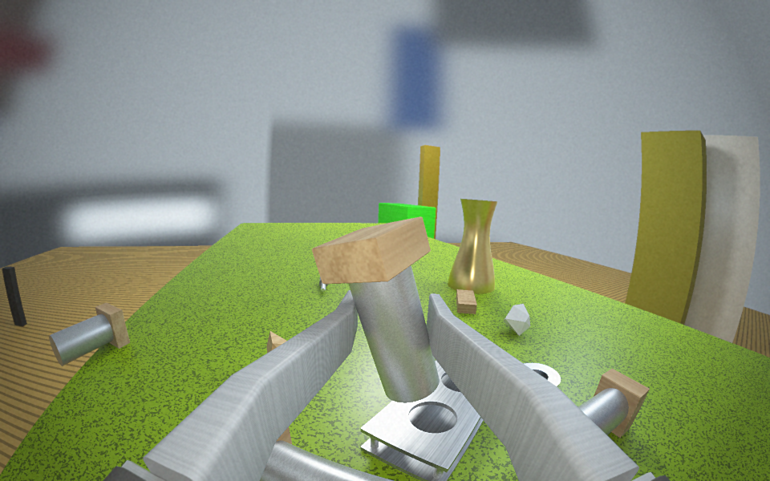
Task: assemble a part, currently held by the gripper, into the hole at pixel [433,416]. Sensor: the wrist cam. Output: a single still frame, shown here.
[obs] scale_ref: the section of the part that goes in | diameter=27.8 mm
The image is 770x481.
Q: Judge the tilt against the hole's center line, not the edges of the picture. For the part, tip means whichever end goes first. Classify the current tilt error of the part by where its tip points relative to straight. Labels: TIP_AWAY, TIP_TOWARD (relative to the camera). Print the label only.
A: TIP_AWAY
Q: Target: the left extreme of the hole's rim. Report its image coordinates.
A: (408, 413)
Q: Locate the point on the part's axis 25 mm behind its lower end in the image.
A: (399, 343)
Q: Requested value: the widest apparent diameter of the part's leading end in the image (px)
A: 56 px
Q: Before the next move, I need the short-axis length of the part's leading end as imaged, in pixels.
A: 32 px
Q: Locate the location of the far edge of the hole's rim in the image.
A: (434, 401)
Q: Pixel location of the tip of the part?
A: (411, 384)
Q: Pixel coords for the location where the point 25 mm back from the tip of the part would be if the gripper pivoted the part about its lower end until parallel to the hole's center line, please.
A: (416, 341)
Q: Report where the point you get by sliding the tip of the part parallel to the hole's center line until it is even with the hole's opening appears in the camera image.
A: (407, 423)
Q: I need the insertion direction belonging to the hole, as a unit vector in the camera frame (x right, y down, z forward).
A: [-0.05, 0.99, 0.15]
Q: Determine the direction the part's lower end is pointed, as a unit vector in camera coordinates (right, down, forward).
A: [0.26, 0.95, 0.15]
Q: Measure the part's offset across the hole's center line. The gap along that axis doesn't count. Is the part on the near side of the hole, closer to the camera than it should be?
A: Yes
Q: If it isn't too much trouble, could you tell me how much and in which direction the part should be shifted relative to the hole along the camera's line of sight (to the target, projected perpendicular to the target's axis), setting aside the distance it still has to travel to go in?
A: 8.7 mm away from the camera
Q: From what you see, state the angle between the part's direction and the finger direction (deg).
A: 89.8°
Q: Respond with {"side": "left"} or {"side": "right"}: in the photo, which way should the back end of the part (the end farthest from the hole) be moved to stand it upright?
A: {"side": "right"}
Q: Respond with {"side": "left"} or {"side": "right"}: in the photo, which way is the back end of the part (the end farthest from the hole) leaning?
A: {"side": "left"}
